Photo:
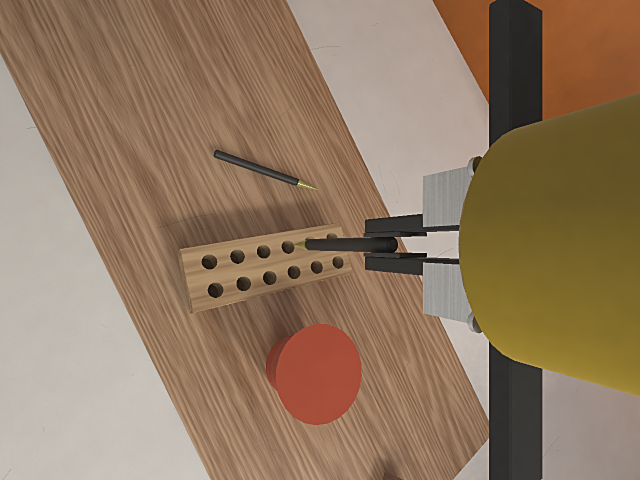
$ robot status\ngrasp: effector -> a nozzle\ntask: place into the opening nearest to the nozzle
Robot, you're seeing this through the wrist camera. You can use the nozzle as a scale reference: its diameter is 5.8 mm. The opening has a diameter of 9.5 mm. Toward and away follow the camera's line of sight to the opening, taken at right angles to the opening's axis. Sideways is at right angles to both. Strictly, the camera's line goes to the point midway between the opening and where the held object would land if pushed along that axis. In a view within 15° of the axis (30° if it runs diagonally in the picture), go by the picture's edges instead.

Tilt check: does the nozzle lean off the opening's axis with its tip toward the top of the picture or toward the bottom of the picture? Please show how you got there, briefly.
Tip at (294, 244)
50 mm back along its center line: (343, 244)
If it were straight, that would be at (337, 222)
The difference has a component of 22.7 px toward the bottom of the picture
At about 2.27 px/mm, that's 22.7 / 2.27 = 10.0 mm
Its tail end leans asin(10.0 / 50) = 12° that way, so its tip points toward the top of the picture
Answer: Up

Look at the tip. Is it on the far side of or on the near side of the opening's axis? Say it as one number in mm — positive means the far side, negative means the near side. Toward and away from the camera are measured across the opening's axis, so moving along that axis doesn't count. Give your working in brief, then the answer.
Tip at (294, 244), opening at (263, 251)
Gap along the axis ≈ 42.4 mm
Pushed straight in, it lands at (270, 257)
Its miss has a component of 3.2 px to the far side
Scale that way ≈ 1.42 px/mm
Offset = 3.2 / 1.42 = 2.3 mm
Answer: +2.3

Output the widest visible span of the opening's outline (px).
14 px

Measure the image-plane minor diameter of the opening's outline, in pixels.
13 px

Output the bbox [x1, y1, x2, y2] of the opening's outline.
[256, 244, 270, 258]

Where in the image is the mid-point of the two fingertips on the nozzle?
(376, 244)

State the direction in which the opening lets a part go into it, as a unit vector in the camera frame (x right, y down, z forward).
[-0.43, 0.20, 0.88]

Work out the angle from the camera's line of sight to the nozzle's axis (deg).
26°

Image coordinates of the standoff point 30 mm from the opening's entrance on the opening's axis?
(278, 242)

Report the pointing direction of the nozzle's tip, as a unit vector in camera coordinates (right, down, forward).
[-0.49, 0.00, 0.87]

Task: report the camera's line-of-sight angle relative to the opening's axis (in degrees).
20°
